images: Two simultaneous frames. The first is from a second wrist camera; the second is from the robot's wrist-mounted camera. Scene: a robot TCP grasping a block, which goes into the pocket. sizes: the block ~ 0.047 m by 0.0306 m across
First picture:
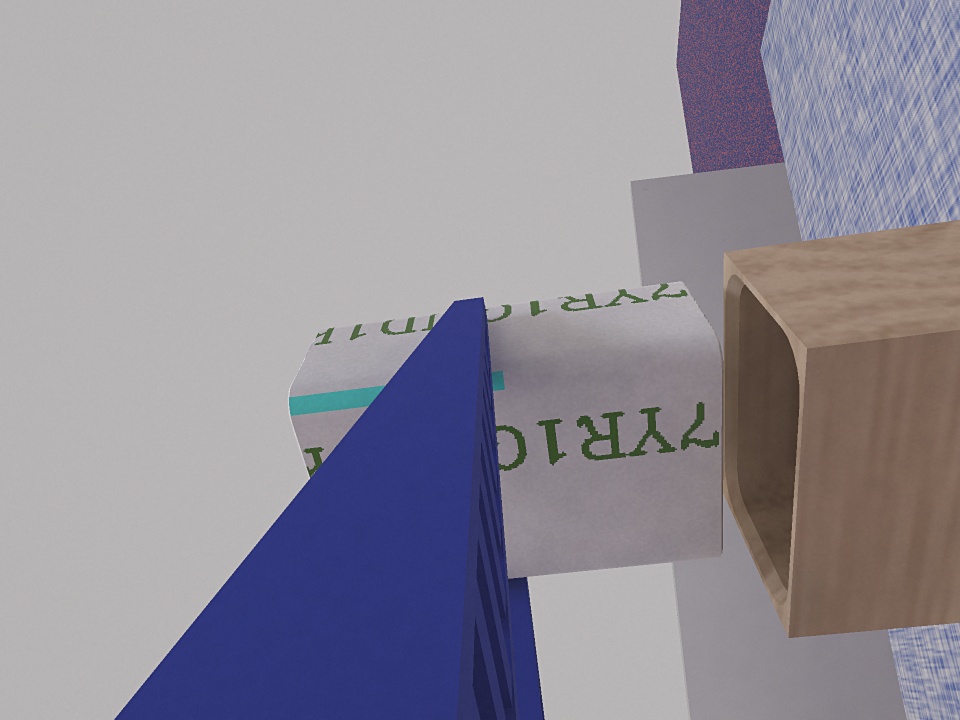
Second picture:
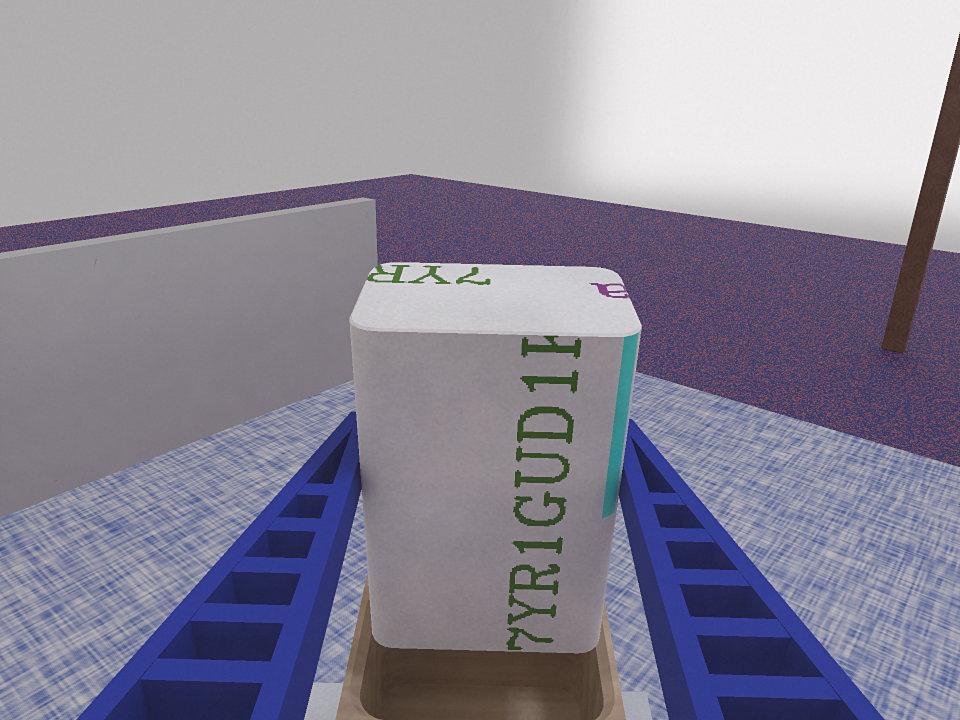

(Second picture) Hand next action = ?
Move the block 7.5 mm towards the camera. Then push it straight in.
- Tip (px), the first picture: (700, 418)
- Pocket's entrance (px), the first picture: (754, 437)
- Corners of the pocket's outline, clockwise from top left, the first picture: (728, 275), (796, 358), (782, 608), (727, 489)
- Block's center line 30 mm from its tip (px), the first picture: (542, 436)
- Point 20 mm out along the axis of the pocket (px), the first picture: (642, 450)
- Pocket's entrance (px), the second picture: (482, 646)
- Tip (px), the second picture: (486, 594)
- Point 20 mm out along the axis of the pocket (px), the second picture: (484, 577)
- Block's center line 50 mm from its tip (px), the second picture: (492, 398)
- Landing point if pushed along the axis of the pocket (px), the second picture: (485, 619)
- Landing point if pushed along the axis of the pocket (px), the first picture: (742, 413)
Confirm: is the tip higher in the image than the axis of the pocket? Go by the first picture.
Yes
